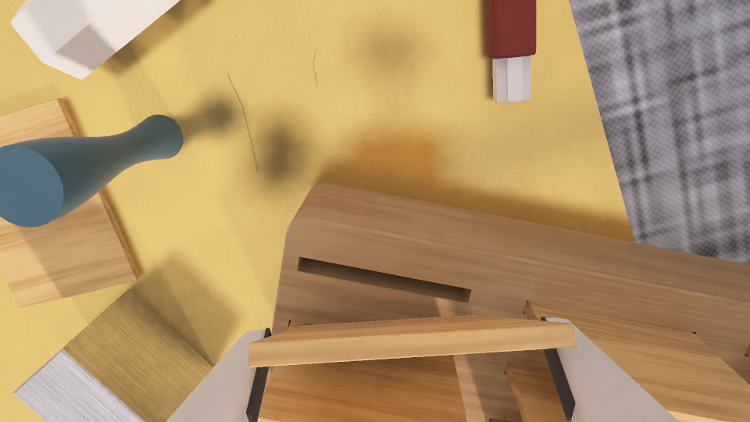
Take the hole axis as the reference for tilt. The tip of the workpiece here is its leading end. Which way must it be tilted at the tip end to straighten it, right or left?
right

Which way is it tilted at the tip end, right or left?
left

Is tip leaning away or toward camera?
away

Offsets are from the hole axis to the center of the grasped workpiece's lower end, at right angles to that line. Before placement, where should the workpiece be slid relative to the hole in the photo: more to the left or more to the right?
It should be slid more to the left.

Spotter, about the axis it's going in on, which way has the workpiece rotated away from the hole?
Counterclockwise

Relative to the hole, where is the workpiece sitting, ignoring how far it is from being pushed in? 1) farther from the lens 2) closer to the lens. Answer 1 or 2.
1

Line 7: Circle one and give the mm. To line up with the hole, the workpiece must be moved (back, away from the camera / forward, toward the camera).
Forward, toward the camera, 12.9 mm

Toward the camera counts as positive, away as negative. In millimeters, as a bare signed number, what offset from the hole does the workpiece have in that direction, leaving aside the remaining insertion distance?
-12.9
